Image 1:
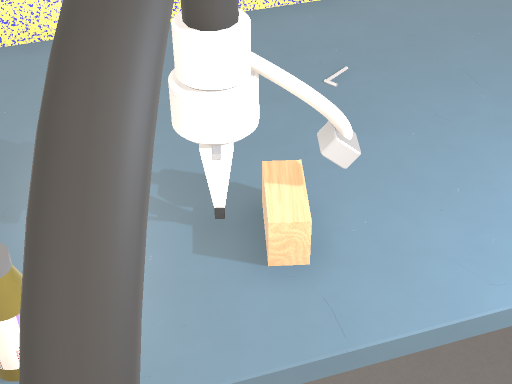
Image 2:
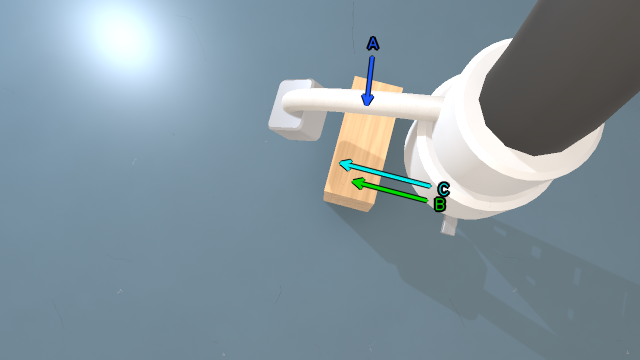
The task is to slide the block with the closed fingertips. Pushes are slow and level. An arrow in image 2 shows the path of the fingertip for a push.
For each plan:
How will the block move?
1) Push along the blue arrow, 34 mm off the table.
It slides along with almost no turn.
